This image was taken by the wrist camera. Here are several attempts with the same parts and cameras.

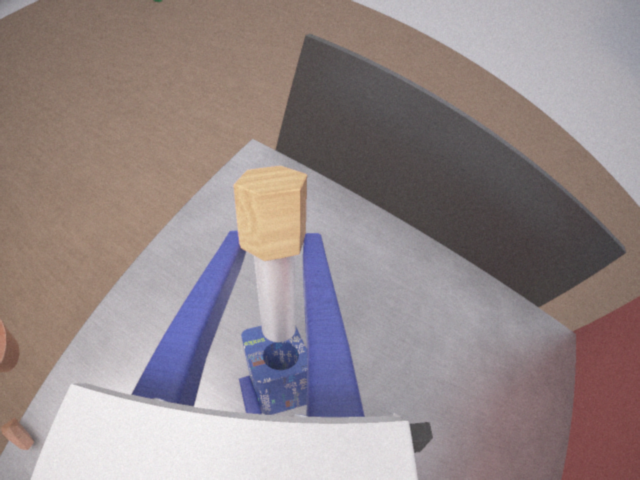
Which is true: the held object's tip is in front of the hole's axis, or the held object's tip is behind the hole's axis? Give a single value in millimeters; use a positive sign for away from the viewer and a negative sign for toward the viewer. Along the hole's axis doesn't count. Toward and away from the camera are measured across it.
0

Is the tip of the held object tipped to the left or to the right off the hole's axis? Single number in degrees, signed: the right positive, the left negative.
0

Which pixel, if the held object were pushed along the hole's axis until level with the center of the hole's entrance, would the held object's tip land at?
(280, 355)

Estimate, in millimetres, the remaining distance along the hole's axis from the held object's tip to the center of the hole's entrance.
26 mm

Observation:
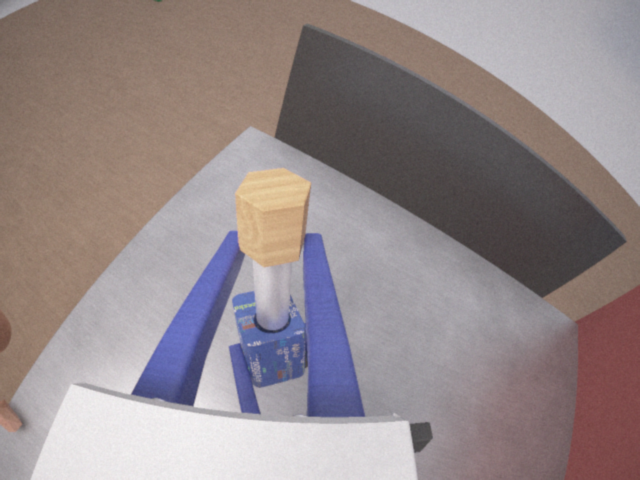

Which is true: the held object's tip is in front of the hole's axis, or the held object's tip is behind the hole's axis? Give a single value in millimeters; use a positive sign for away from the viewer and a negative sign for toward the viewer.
-1

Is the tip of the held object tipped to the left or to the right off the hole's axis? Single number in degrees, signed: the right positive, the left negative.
-2

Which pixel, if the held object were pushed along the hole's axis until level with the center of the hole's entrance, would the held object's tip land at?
(272, 319)

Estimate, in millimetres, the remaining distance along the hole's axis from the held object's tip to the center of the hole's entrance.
2 mm

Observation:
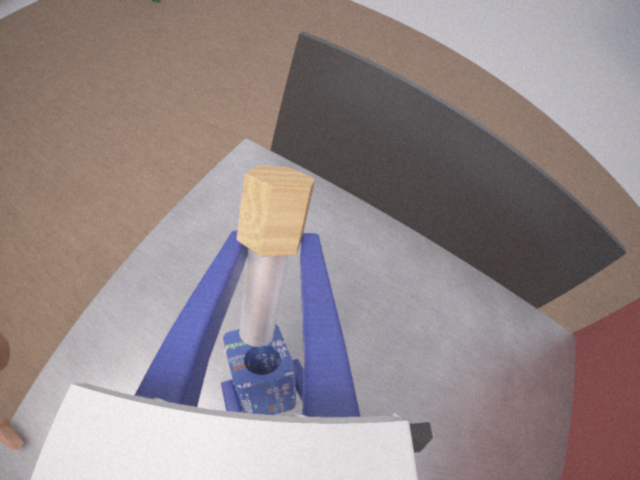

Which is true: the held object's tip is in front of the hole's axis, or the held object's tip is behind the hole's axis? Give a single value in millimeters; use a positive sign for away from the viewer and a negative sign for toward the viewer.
1

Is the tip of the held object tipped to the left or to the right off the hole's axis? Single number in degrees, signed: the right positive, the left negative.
-11

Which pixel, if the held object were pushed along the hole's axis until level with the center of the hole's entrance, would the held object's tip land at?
(259, 358)

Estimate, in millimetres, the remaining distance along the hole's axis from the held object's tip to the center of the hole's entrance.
23 mm

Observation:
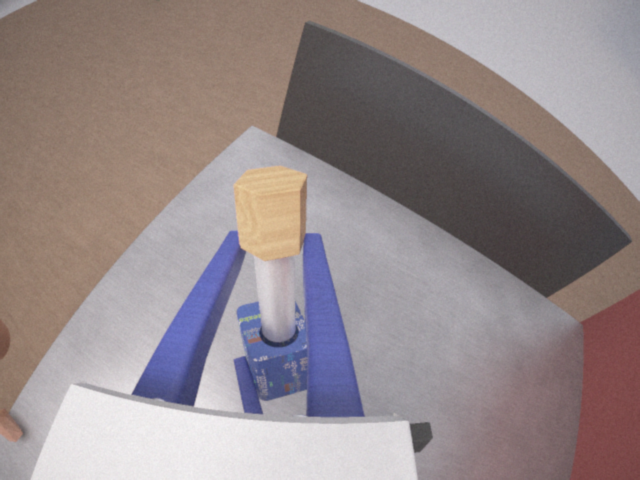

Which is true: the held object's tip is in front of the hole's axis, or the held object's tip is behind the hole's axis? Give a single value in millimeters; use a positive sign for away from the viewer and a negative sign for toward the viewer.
1

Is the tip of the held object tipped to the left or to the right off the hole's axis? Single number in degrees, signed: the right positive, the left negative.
0

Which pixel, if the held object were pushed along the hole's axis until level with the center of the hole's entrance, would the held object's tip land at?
(278, 331)

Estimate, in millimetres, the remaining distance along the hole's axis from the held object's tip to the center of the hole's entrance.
0 mm

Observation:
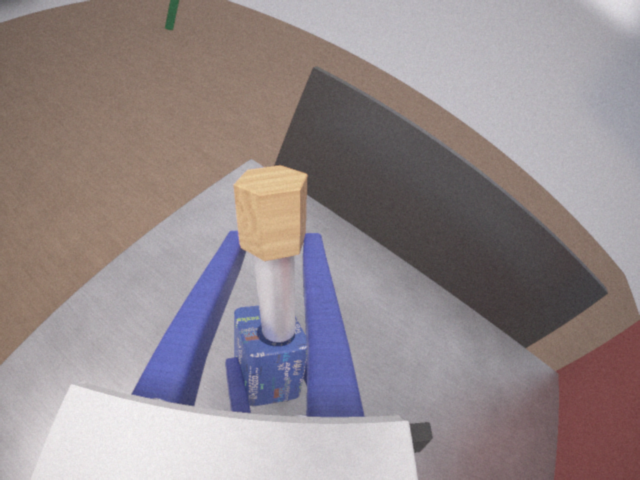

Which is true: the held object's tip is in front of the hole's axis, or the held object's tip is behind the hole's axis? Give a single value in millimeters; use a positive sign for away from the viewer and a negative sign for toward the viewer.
-2

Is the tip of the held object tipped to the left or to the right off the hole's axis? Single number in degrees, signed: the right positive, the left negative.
7

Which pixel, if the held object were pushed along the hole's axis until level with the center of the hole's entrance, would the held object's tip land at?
(278, 335)

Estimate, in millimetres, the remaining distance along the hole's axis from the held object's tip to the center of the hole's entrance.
4 mm

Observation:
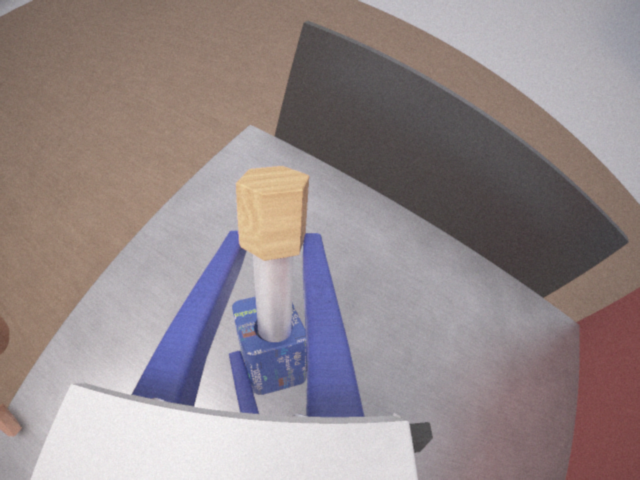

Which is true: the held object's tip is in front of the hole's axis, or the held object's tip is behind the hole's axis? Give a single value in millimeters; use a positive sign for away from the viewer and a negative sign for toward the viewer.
-5

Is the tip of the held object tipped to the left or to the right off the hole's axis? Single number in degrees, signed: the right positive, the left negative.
-2

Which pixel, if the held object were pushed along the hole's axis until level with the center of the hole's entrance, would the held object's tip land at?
(274, 332)

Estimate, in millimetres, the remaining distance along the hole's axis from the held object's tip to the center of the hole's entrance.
1 mm

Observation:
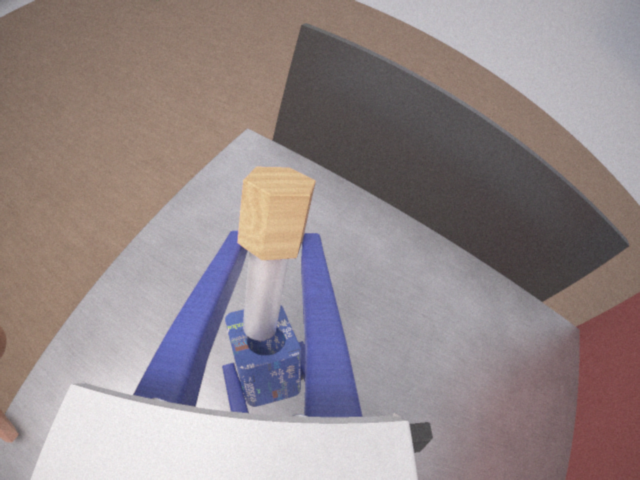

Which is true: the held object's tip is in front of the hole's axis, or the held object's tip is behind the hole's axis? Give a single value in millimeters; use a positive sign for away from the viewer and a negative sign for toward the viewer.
4

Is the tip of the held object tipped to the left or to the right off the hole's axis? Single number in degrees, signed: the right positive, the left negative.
-9

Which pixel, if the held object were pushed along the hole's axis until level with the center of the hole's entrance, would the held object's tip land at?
(260, 335)

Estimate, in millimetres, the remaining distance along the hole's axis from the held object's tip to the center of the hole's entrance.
6 mm

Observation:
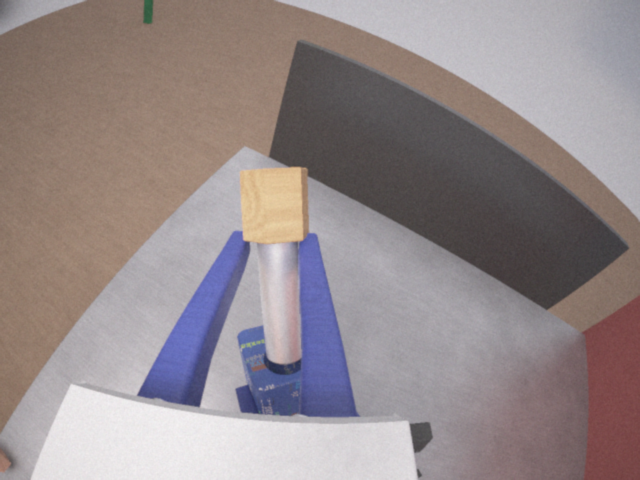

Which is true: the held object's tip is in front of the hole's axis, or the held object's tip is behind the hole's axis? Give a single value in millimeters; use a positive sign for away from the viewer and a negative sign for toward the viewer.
-3

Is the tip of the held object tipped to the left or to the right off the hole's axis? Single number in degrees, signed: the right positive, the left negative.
1

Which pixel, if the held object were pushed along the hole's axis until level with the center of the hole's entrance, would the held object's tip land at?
(285, 361)

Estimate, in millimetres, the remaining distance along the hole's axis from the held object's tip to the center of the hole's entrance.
4 mm
